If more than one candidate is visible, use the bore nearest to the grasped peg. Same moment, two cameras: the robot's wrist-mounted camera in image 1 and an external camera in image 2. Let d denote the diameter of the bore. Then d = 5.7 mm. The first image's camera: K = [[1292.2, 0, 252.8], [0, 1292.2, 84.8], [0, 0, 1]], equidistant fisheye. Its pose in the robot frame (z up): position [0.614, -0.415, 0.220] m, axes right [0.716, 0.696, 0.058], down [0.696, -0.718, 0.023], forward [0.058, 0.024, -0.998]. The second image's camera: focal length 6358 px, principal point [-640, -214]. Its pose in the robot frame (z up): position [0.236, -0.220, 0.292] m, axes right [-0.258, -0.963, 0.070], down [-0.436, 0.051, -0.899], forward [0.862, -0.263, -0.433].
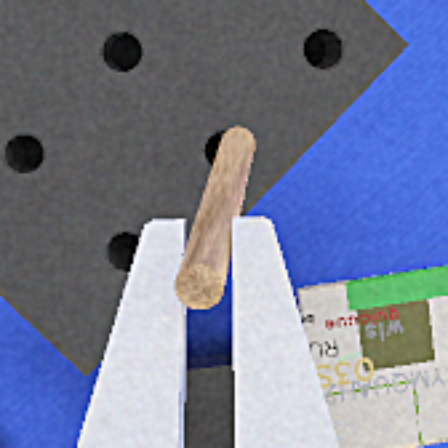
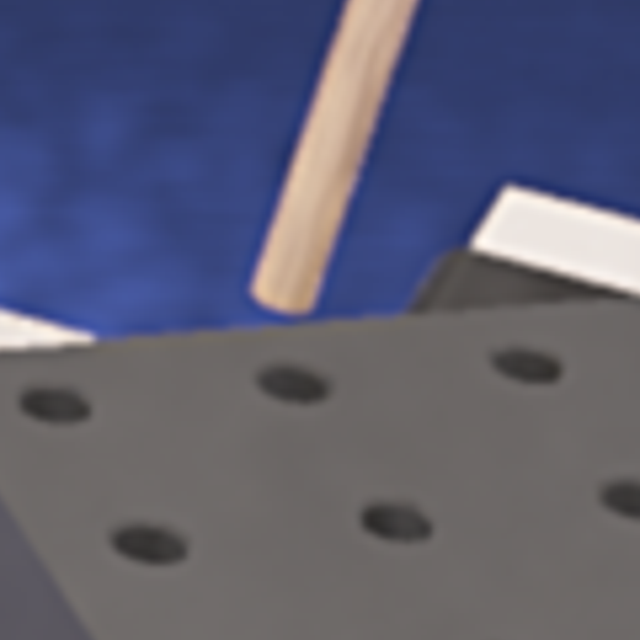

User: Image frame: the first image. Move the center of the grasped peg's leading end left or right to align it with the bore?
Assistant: left
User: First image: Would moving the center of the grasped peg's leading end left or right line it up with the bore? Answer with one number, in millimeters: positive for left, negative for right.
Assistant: 1.5
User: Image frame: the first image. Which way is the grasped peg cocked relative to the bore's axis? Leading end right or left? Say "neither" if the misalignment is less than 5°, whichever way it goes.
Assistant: right
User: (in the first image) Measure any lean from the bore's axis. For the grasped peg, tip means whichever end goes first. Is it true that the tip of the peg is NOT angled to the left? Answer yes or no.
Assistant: yes
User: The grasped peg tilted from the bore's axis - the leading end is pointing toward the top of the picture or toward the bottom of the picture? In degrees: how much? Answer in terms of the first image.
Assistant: 9.7° up
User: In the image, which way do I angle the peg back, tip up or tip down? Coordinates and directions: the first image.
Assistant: Tip down
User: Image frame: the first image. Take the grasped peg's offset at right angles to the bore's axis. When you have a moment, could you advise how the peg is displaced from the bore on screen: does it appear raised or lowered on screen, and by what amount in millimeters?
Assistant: Raised, 1.6 mm
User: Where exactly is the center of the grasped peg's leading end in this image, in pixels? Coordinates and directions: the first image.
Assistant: [238, 143]
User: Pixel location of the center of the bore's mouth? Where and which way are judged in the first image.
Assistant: [224, 151]
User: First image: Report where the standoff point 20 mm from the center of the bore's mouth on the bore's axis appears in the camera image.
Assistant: [230, 162]
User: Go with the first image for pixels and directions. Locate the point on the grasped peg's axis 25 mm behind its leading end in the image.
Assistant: [224, 193]
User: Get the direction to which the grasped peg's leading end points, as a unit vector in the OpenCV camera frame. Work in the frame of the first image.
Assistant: [0.05, -0.19, 0.98]
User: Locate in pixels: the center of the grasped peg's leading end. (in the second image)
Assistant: [281, 298]
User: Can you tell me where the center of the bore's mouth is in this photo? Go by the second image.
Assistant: [294, 382]
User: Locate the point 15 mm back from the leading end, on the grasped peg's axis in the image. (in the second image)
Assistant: [339, 127]
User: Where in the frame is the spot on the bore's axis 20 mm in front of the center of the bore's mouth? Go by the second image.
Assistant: [329, 160]
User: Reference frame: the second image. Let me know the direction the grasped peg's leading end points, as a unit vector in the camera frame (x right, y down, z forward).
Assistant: [-0.25, 0.91, 0.34]
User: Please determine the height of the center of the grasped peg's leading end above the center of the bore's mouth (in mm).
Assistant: 7.9
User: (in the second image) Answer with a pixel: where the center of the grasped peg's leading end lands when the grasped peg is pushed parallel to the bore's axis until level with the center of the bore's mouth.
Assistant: [268, 384]
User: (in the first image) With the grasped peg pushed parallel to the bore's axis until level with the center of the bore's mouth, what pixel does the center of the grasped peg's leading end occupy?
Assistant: [235, 139]
